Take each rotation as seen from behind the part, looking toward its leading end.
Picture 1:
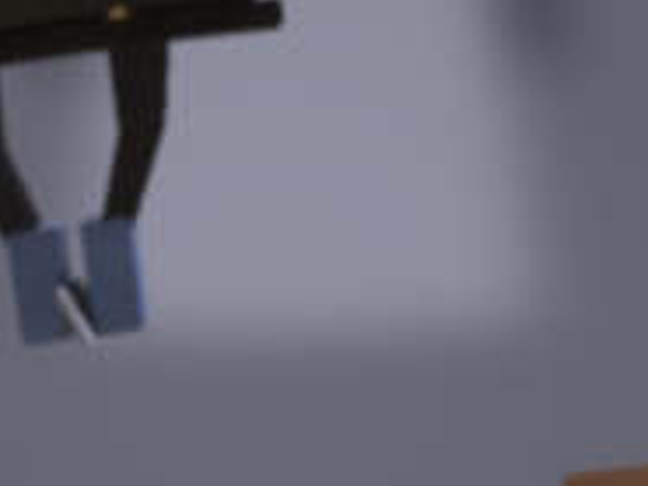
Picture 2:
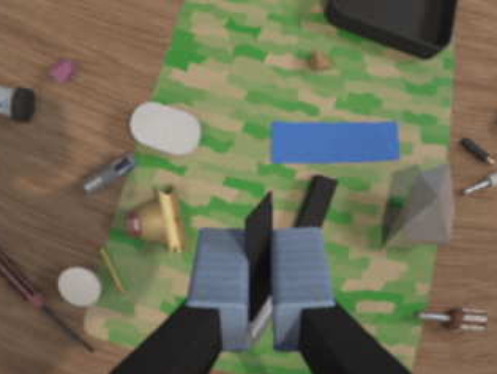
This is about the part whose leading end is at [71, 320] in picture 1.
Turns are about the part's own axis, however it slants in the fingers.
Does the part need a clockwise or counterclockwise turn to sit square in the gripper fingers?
counterclockwise

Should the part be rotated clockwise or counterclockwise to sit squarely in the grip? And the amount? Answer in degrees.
counterclockwise, 23 degrees
